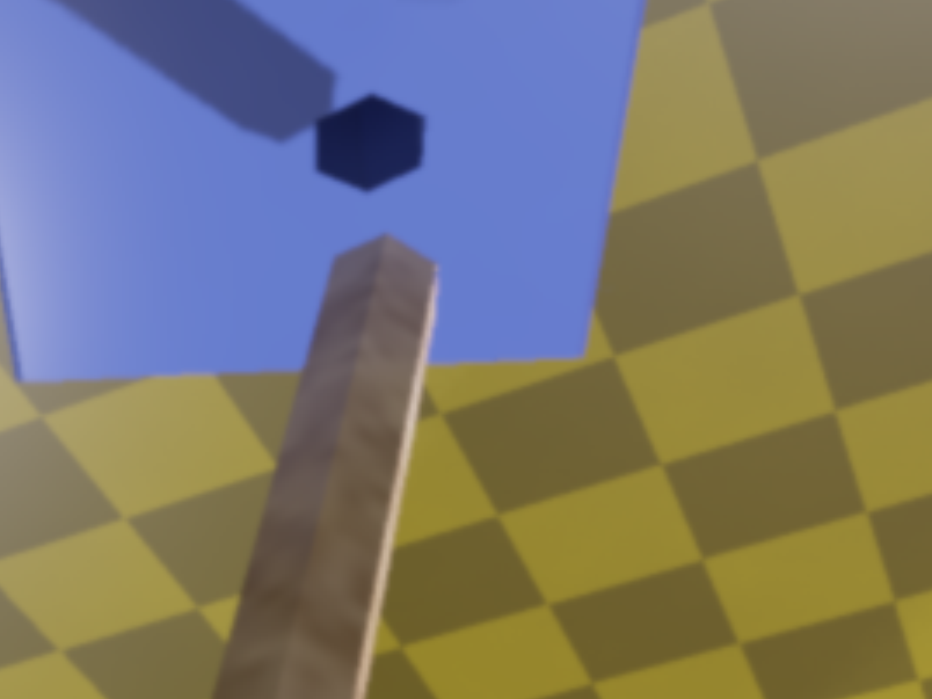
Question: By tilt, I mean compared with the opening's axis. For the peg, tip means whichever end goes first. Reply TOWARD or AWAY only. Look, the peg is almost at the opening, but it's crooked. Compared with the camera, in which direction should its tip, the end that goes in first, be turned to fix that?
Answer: TOWARD
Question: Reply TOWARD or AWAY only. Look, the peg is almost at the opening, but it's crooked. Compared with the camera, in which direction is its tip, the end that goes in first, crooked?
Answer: AWAY
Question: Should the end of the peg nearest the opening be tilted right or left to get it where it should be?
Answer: left
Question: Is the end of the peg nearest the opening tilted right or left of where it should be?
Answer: right
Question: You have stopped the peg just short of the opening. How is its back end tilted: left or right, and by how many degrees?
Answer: Left, 9°
